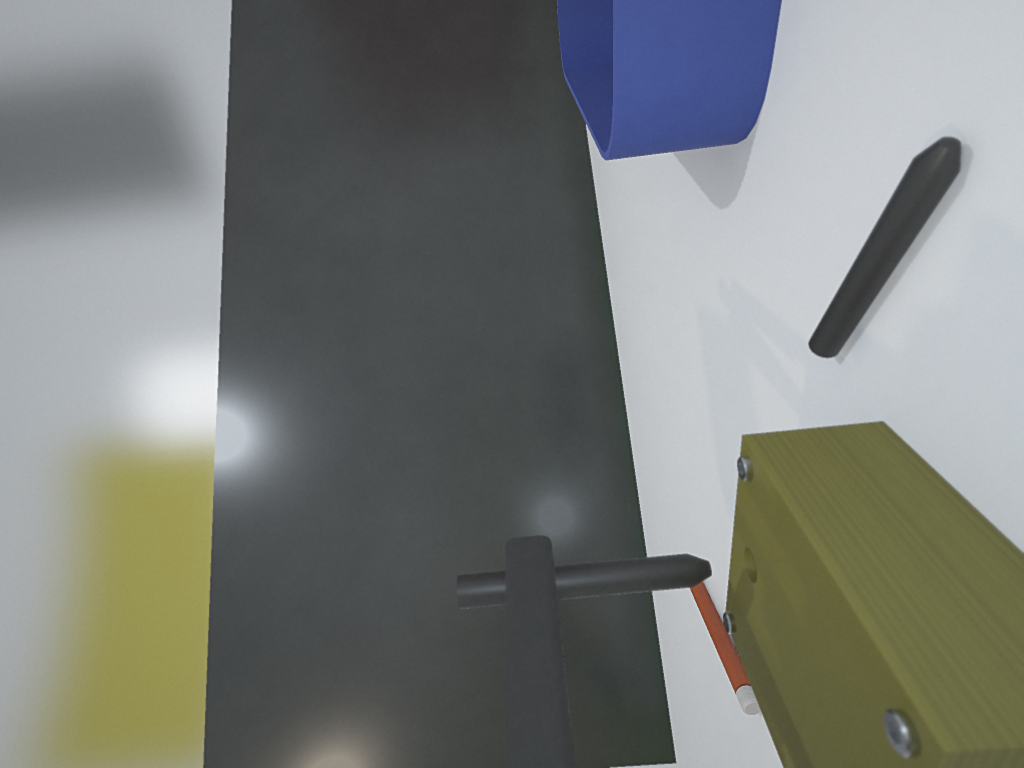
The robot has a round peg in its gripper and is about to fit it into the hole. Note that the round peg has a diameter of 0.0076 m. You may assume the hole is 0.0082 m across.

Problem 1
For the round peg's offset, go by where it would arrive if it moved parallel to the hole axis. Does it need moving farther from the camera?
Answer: Yes.
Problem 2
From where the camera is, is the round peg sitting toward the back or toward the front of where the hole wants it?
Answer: front
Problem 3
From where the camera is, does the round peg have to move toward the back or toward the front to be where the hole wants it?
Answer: back
